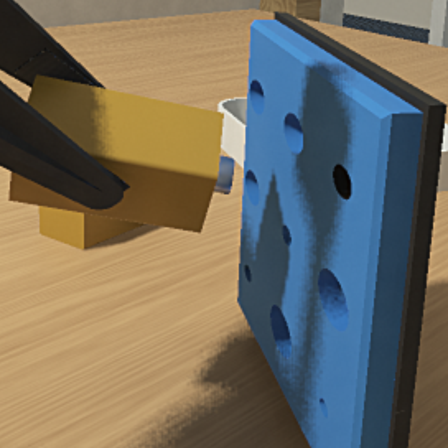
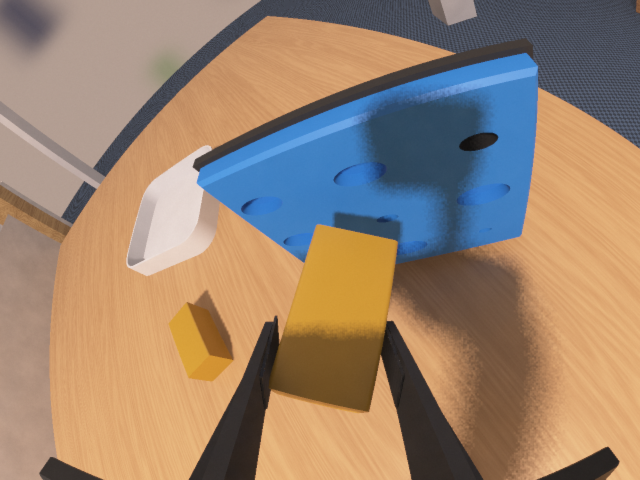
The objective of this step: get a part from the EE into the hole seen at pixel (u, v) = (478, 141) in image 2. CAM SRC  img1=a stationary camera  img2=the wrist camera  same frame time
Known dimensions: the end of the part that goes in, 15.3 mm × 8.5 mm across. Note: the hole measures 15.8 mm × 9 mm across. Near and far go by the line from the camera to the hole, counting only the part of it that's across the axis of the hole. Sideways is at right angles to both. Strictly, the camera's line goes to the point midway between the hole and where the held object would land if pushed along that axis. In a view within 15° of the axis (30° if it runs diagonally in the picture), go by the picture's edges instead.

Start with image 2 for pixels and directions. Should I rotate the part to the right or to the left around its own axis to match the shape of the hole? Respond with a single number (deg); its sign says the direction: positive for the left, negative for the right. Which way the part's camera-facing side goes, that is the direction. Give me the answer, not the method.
28

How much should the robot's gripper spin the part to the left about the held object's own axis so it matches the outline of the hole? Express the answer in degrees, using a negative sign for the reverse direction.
28

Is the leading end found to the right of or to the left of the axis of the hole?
Left

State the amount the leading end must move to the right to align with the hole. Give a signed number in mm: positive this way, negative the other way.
55

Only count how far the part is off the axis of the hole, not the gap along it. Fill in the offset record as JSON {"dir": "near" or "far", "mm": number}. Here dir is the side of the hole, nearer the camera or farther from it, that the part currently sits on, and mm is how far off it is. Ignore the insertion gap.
{"dir": "far", "mm": 24}

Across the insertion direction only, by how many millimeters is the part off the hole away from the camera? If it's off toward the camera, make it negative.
+24 mm

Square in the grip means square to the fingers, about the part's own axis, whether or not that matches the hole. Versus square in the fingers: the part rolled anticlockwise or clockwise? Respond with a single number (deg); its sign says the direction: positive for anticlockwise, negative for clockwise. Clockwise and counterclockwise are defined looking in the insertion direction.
-1

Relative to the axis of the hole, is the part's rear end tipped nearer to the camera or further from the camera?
Nearer

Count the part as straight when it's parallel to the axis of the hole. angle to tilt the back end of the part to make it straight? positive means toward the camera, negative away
-9°

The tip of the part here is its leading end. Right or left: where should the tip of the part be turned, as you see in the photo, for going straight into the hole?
left

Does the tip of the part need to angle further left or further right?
Further left
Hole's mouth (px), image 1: (342, 181)
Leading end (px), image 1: (231, 176)
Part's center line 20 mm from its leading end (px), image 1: (171, 164)
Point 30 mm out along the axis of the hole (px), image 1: (236, 186)
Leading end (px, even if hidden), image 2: (356, 238)
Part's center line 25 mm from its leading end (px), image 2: (344, 292)
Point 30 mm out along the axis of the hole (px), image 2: (504, 210)
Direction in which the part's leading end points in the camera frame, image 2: [0.24, -0.82, 0.53]
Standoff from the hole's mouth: 18 mm
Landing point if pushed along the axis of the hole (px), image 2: (354, 203)
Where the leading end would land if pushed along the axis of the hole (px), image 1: (282, 174)

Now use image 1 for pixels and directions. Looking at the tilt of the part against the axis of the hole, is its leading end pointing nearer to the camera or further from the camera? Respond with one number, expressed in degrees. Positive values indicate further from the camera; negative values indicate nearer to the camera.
-6

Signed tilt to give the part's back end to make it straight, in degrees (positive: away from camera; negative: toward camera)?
-6°

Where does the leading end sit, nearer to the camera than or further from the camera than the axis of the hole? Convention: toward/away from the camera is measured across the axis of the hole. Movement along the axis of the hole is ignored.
Further

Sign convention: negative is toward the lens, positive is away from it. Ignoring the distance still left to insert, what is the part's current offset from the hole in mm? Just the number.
60

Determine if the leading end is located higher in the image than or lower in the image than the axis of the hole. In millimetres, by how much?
3 mm higher

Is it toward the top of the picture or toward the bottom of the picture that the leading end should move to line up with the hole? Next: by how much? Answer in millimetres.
3 mm down
